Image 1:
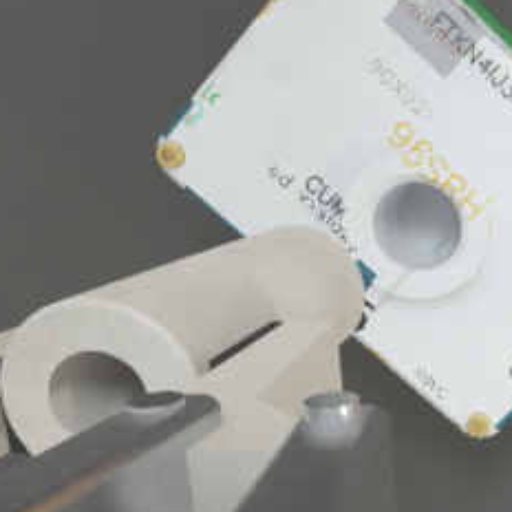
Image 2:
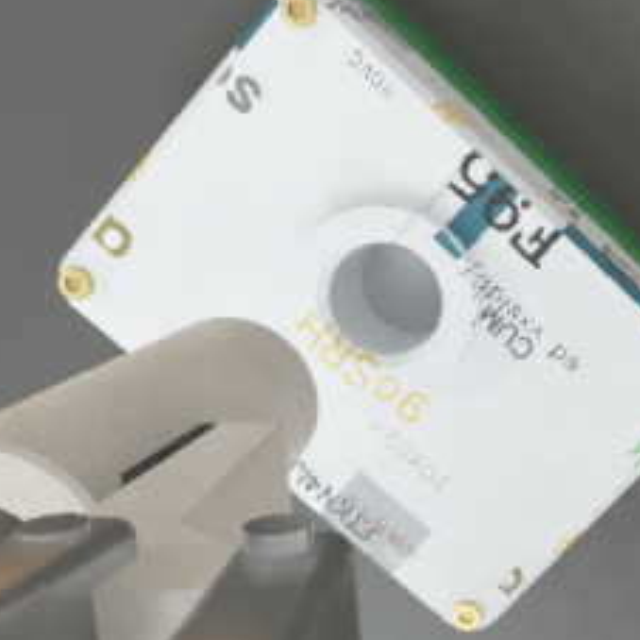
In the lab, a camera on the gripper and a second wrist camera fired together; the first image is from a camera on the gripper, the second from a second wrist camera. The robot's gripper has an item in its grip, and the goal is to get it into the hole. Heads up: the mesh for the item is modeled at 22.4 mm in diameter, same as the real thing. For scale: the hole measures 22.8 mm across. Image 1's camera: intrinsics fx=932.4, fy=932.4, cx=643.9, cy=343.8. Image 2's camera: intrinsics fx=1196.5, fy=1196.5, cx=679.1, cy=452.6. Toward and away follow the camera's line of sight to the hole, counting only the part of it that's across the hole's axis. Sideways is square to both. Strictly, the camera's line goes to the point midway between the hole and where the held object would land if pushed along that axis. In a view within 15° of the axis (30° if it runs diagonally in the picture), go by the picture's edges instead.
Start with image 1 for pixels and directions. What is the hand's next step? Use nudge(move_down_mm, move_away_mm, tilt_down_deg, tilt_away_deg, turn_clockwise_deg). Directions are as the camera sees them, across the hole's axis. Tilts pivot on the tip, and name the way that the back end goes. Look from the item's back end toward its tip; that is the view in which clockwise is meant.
nudge(0.2, 0.1, 0, 0, 0)
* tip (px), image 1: (299, 290)
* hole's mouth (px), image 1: (415, 227)
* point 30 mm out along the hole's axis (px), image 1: (381, 246)
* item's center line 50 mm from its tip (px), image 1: (141, 376)
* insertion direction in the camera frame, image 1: [0.01, -0.26, 0.97]
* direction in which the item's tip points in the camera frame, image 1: [0.01, -0.26, 0.97]
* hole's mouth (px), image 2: (383, 301)
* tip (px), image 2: (234, 400)
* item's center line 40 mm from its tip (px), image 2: (91, 495)
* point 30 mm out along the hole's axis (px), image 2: (340, 329)
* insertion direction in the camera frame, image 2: [0.01, -0.28, 0.96]
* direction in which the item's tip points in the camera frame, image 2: [0.00, -0.28, 0.96]
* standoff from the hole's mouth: 80.0 mm
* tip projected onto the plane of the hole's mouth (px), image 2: (383, 302)
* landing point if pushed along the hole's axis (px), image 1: (415, 226)
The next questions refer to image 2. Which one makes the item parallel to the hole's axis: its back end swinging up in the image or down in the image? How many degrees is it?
0°
